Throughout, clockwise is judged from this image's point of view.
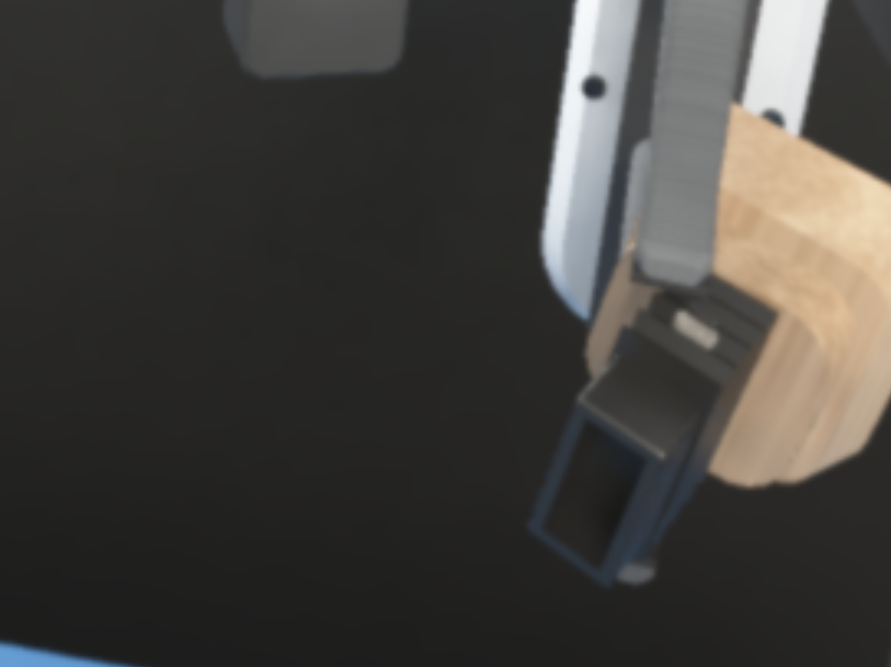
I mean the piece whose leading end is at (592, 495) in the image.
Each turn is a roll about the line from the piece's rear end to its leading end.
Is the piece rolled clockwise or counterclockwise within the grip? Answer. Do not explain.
Clockwise
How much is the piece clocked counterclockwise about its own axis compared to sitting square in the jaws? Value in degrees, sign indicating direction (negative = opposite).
-10
